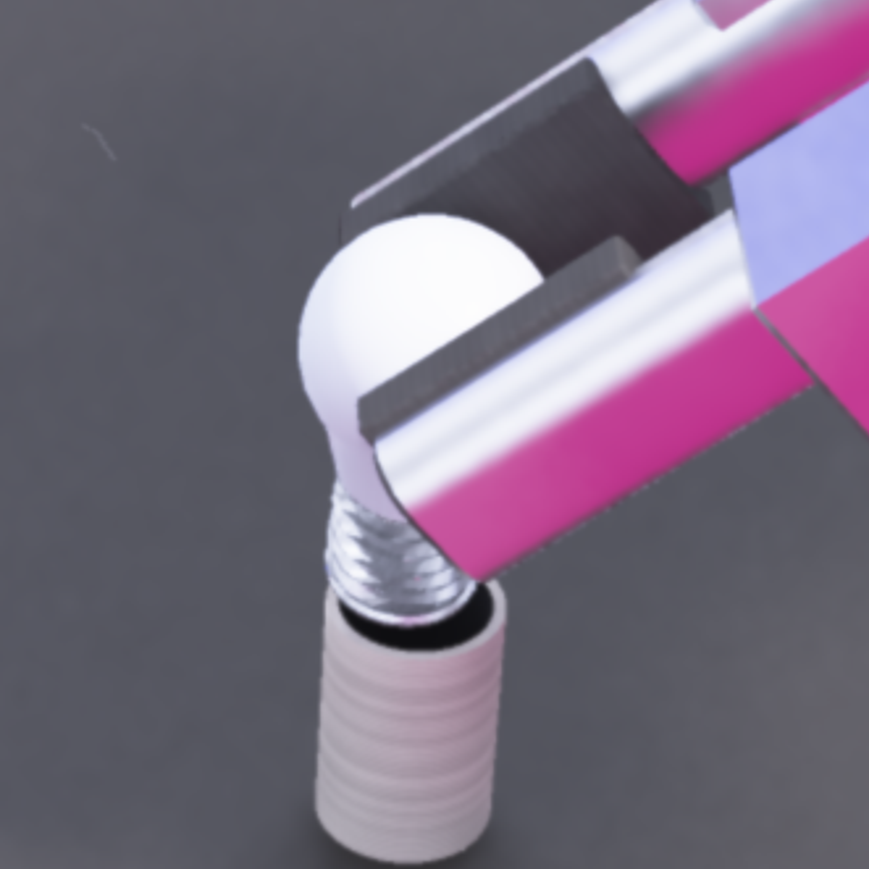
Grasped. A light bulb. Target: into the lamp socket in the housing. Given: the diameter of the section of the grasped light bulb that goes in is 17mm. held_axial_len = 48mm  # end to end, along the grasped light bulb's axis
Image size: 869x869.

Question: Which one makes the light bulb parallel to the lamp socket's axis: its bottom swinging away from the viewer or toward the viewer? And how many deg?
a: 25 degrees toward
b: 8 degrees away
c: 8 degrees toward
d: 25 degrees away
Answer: c
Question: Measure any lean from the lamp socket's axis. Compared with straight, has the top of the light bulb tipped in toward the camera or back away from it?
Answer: It has tipped 8 degrees in toward the camera.
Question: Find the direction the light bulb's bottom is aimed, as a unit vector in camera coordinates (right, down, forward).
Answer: [-0.02, 0.68, 0.73]
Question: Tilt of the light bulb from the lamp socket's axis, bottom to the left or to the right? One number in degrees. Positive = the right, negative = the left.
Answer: -3
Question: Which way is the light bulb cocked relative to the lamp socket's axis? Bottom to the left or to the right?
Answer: Left
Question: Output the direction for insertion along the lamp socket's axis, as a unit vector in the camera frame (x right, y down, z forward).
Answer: [0.01, 0.77, 0.63]
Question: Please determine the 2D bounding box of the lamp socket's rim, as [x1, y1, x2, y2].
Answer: [337, 554, 494, 652]
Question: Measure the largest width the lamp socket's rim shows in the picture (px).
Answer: 158 px
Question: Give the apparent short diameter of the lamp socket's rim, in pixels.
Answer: 98 px
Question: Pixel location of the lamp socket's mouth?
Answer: (415, 602)
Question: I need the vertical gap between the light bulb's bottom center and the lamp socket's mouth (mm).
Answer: 3.8 mm
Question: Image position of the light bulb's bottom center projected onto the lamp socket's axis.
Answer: (417, 576)
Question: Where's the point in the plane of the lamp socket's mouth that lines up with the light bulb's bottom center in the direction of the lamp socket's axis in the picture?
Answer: (398, 601)
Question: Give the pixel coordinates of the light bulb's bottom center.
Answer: (400, 574)
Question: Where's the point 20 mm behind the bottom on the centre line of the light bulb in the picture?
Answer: (416, 446)
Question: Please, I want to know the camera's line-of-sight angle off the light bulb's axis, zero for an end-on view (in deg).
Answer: 44 degrees
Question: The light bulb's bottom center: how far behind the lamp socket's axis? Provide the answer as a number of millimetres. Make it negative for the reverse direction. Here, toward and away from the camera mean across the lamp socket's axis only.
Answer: 0.0
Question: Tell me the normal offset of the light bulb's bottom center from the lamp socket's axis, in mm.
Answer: 1.9 mm
